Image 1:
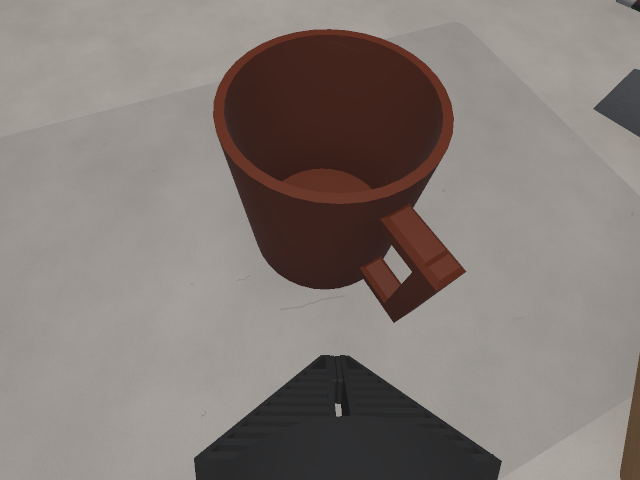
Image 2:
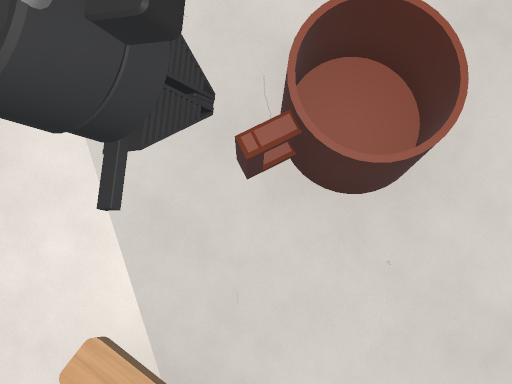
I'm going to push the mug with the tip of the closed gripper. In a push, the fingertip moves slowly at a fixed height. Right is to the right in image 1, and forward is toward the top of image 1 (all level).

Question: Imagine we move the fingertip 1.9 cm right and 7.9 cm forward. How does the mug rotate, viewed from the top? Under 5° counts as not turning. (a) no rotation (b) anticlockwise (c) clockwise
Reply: b
